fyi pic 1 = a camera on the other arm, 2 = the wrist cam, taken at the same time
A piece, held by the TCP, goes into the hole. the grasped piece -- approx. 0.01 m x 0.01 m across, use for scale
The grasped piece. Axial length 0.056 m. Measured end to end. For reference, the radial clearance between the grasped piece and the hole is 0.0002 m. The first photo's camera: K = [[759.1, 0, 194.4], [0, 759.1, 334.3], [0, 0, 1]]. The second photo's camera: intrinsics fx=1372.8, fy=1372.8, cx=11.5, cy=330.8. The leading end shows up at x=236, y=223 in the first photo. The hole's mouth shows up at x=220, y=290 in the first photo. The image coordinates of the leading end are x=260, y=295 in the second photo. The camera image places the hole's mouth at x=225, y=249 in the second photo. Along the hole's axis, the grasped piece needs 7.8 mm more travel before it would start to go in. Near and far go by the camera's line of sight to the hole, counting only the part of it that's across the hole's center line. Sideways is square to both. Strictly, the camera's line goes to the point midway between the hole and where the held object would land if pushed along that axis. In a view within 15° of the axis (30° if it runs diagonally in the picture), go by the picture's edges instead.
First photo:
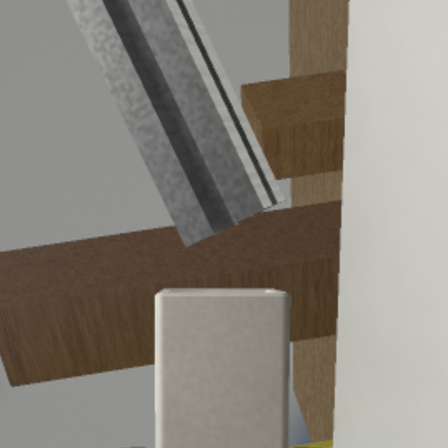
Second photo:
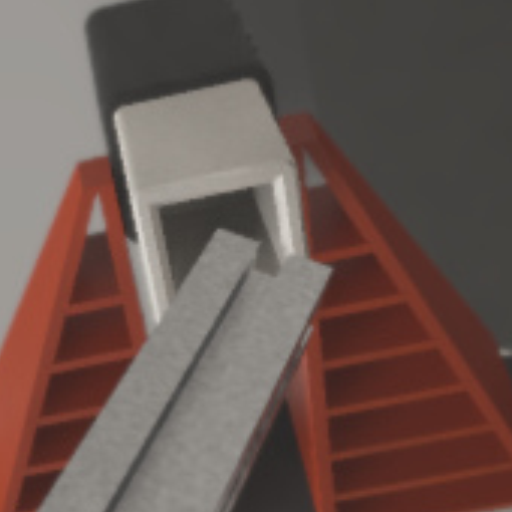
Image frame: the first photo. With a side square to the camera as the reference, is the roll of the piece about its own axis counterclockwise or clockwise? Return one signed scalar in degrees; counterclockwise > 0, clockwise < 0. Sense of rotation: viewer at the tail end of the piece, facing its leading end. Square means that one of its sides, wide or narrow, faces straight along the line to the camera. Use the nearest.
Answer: -18

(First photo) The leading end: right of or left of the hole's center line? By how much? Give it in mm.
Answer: 1.9 mm right

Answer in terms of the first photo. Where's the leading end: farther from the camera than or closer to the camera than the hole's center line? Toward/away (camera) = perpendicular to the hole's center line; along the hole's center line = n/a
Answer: closer

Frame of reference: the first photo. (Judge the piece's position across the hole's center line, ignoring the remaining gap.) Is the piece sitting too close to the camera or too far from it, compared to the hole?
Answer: Too close

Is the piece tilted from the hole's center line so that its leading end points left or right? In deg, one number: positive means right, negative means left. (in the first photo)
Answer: 26

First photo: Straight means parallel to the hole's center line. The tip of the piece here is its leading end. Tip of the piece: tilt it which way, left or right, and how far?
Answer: 26° to the left

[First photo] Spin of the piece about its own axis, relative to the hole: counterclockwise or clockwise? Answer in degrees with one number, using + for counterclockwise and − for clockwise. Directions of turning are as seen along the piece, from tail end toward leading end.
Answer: -22
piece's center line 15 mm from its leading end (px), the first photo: x=179, y=102
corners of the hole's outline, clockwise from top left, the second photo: x=158, y=210, x=274, y=185, x=289, y=286, x=178, y=309
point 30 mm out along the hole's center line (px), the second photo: x=284, y=435
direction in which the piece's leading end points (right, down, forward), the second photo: [0.42, -0.54, 0.73]
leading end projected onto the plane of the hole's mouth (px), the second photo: x=246, y=254
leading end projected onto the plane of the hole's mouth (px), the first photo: x=236, y=291
